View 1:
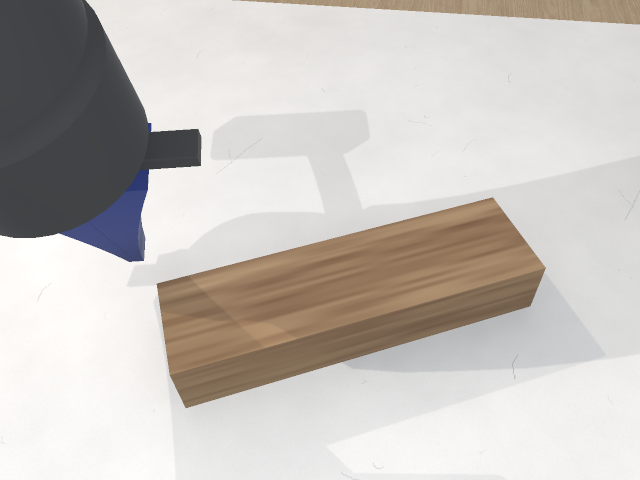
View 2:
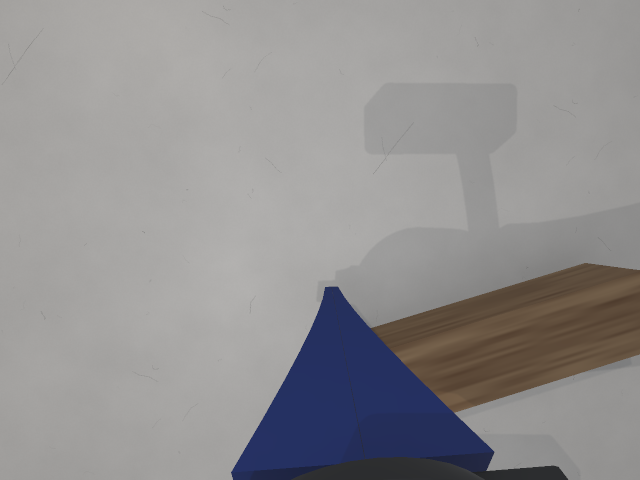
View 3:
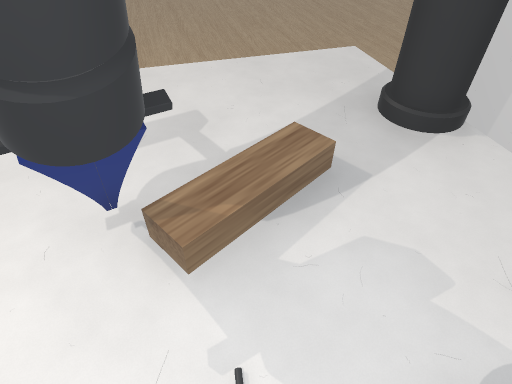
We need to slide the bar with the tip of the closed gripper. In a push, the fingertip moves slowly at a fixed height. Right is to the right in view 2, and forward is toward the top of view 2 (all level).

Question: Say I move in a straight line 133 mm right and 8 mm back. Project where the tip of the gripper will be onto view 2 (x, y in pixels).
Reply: (560, 304)

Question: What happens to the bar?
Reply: It slides, and turns clockwise by about 10° (seen from above).
